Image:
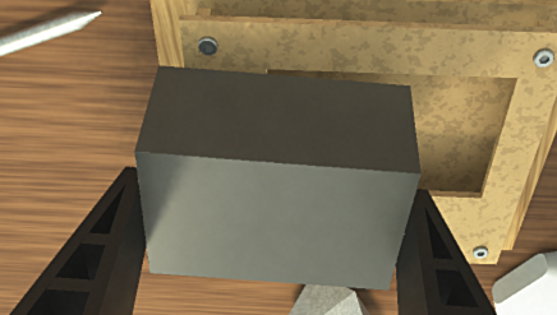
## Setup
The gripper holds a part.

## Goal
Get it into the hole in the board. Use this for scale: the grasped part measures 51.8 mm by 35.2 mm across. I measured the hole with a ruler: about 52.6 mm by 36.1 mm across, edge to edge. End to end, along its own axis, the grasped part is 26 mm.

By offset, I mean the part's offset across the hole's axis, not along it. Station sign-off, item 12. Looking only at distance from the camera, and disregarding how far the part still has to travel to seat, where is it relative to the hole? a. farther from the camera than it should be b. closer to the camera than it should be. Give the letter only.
b

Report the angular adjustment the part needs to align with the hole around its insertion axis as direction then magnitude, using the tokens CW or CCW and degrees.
CCW 3

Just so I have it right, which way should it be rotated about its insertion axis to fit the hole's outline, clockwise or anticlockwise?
Anticlockwise

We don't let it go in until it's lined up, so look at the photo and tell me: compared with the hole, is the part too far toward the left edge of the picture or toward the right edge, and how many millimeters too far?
Toward the left edge, 23 mm
